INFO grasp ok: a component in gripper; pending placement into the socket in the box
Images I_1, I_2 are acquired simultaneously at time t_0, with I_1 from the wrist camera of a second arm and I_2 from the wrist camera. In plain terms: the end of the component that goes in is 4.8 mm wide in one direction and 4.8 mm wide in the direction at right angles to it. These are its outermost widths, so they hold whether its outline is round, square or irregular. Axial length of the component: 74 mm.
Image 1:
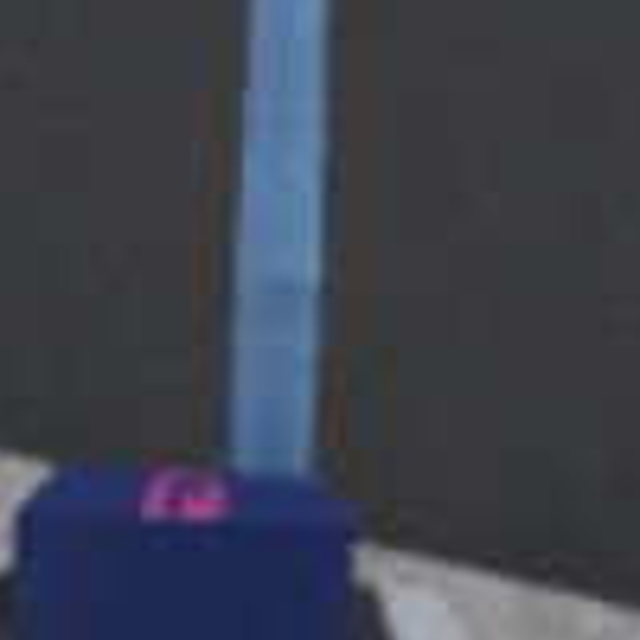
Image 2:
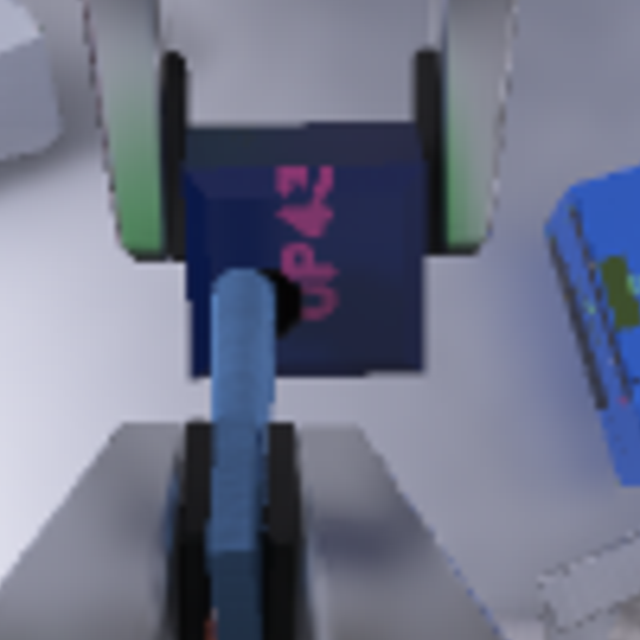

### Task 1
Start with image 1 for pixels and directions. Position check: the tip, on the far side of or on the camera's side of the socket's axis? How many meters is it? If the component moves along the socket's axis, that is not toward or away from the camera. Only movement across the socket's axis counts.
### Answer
0.001 m to the camera's side
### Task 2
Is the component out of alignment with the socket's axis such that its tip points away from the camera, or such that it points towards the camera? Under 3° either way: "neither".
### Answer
Away
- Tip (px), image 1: (269, 469)
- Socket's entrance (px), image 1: (240, 473)
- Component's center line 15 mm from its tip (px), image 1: (279, 224)
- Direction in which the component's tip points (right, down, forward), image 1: [-0.04, 0.99, 0.16]
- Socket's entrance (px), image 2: (266, 305)
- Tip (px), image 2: (245, 297)
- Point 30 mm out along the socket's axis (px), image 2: (267, 440)
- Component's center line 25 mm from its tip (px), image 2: (242, 376)
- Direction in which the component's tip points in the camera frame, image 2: [0.01, -0.23, 0.97]
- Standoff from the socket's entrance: 0.000 m
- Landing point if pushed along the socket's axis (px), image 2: (245, 296)
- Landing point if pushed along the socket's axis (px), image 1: (269, 475)
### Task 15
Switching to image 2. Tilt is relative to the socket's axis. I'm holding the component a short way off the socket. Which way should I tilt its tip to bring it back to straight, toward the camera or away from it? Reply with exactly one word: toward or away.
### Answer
toward
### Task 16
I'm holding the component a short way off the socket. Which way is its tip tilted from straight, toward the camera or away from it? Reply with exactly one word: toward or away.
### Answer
away
